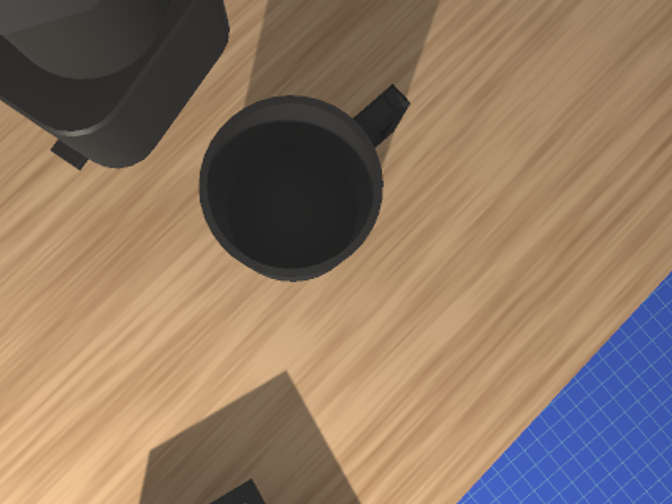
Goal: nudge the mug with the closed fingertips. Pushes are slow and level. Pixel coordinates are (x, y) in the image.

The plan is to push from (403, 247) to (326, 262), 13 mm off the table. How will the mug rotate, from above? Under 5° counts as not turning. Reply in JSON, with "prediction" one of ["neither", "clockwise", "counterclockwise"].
{"prediction": "clockwise"}
